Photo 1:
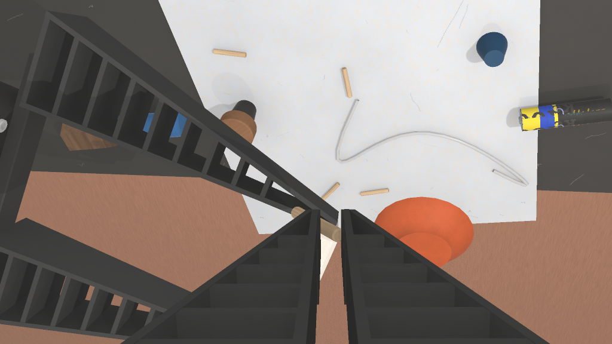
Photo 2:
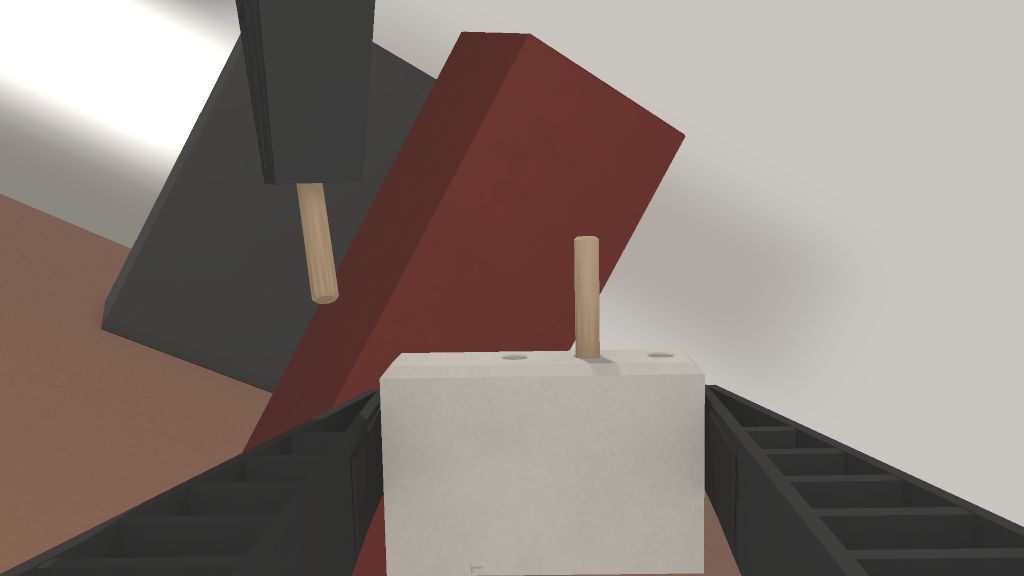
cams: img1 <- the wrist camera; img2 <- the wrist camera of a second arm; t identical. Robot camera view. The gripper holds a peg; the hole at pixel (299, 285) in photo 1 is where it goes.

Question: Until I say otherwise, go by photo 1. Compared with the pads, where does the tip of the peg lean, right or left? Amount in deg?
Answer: left, 30 degrees
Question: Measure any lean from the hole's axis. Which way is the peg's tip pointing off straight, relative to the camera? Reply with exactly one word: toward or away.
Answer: away
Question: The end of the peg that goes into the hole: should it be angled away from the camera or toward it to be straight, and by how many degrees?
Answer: Toward the camera, 6°
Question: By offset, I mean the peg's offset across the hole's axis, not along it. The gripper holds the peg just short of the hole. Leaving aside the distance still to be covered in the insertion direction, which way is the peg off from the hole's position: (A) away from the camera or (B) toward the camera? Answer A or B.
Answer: B
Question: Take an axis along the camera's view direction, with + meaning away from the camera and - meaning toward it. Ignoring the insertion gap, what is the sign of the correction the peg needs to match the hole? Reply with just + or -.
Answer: +
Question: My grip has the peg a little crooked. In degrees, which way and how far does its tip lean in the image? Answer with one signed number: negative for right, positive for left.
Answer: 30°
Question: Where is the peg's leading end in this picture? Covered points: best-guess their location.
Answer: [296, 212]
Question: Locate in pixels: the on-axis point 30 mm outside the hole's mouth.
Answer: [294, 325]
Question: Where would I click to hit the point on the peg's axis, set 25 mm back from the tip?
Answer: [334, 233]
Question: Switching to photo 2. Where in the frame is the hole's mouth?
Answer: [514, 356]
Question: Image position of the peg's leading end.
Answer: [325, 299]
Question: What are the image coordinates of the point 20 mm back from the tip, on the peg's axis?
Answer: [310, 189]
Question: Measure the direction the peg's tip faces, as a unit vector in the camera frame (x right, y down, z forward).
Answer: [0.21, 0.91, -0.37]
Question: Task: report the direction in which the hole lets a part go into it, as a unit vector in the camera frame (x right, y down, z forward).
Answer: [0.02, 0.99, 0.12]
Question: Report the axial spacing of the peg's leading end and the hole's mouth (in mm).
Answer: 12.0 mm
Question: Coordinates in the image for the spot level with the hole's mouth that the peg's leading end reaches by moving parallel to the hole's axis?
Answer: [329, 374]
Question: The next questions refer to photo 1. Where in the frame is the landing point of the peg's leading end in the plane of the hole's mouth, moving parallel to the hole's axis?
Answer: [298, 202]
